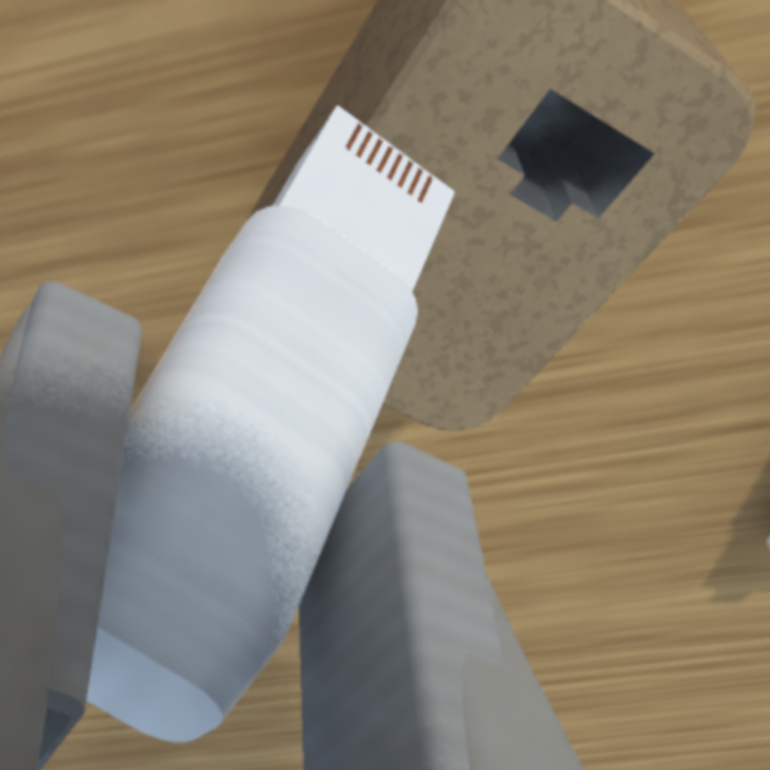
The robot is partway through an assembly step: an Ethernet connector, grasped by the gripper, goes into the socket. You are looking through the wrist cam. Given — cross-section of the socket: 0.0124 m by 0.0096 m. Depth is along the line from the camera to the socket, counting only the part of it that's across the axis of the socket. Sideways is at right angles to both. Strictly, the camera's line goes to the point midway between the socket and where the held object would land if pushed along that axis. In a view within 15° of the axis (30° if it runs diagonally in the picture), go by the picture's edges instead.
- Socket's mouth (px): (575, 156)
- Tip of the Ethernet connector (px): (375, 175)
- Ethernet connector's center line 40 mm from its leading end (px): (187, 546)
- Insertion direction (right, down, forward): [0.03, -0.71, 0.70]
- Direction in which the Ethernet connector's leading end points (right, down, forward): [0.37, -0.76, 0.53]
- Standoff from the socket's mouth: 12 mm
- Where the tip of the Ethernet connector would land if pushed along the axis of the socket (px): (365, 113)

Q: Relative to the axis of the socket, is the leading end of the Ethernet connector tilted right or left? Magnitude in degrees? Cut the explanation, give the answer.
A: Right, 22°

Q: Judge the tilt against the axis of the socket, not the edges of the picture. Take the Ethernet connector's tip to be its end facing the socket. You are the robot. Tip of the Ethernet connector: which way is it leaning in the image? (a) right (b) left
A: a

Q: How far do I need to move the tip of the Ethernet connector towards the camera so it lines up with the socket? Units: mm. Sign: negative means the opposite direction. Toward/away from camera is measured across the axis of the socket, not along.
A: -12

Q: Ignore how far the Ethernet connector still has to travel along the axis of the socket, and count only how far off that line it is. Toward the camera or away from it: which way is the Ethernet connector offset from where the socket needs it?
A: Toward

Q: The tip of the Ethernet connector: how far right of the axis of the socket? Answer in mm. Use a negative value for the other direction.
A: -16

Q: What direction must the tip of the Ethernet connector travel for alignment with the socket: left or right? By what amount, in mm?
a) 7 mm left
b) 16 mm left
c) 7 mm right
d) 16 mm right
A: d
